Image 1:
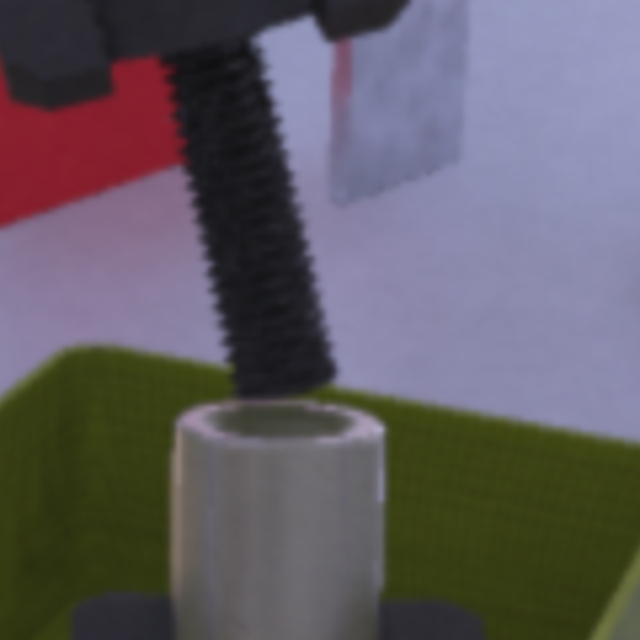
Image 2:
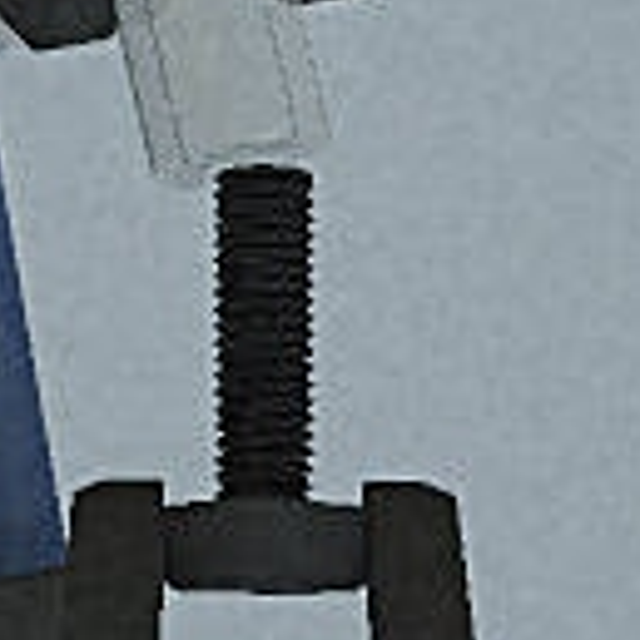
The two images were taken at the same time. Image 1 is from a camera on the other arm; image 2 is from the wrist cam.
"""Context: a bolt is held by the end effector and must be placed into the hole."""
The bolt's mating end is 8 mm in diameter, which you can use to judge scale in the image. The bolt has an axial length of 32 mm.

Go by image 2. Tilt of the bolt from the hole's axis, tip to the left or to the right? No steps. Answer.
right

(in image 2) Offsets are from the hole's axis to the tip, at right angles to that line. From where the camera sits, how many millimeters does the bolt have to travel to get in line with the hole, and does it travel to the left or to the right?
1.3 mm, to the left

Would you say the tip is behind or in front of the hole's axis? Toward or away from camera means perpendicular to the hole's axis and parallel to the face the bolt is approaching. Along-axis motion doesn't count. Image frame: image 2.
in front

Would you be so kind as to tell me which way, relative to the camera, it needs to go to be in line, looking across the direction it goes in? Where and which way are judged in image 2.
Away from the camera

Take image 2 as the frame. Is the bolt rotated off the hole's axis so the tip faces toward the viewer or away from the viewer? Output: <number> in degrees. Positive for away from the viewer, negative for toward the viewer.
2.6

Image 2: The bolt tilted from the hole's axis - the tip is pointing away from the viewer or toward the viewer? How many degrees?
2.6° away

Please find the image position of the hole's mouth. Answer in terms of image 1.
[279, 421]

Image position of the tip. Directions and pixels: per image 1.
[286, 387]

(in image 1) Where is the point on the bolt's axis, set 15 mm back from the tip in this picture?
[240, 184]

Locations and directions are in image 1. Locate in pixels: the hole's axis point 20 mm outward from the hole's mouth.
[286, 139]

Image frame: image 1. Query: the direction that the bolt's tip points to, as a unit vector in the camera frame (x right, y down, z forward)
[0.23, 0.96, 0.15]

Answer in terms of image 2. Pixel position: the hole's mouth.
[244, 162]

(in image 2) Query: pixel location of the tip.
[264, 175]

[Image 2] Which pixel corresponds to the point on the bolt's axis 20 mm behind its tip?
[264, 432]

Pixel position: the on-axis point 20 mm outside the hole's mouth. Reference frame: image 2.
[305, 408]

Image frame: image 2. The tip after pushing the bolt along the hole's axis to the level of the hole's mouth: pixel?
[258, 152]

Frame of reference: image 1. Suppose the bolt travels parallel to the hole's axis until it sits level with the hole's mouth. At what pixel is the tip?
[286, 412]
